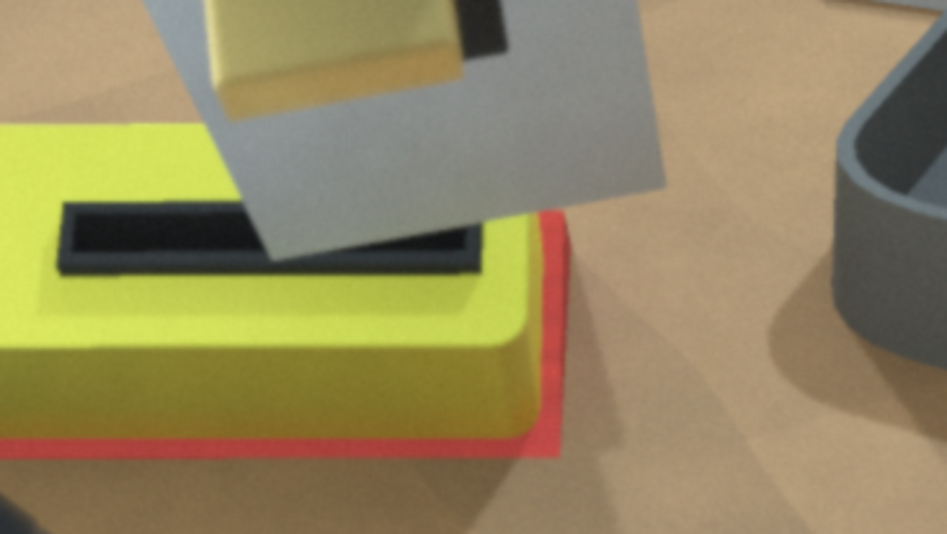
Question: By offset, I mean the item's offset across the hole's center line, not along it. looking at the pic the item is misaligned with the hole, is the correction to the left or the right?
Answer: to the left
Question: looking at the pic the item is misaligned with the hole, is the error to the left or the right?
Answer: to the right
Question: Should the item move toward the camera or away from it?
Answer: away
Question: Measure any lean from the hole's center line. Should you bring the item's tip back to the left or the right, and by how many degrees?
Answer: The left, 4°
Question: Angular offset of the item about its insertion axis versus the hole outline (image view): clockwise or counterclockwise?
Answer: counterclockwise
